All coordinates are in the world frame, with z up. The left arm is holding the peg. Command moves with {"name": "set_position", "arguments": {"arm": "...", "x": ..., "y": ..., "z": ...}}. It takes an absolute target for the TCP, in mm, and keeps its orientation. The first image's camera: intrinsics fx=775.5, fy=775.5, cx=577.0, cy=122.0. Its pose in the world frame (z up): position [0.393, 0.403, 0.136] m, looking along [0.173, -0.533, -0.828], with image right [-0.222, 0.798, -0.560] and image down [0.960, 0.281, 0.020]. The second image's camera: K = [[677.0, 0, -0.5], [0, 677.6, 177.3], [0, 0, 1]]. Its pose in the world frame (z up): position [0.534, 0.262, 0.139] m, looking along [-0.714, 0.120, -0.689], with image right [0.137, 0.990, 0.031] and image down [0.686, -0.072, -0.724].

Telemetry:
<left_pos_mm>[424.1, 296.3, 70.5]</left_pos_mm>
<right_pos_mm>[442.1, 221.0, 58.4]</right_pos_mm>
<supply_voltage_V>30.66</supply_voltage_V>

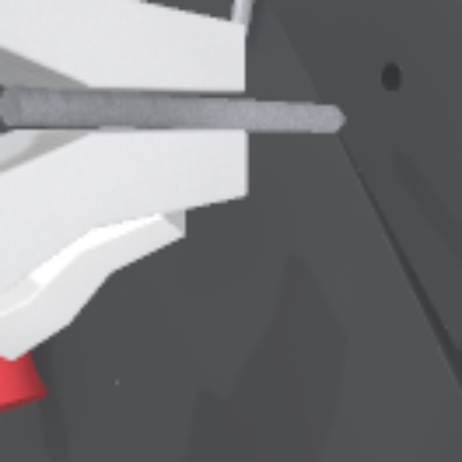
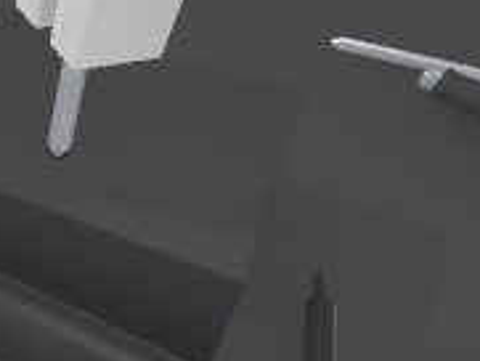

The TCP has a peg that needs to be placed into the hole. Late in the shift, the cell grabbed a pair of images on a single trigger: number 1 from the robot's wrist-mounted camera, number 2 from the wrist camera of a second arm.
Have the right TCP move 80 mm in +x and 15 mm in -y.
{"name": "set_position", "arguments": {"arm": "right", "x": 522.1, "y": 206.0, "z": 58.4}}
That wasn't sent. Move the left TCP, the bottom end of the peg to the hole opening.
{"name": "set_position", "arguments": {"arm": "left", "x": 415.2, "y": 299.3, "z": 64.1}}
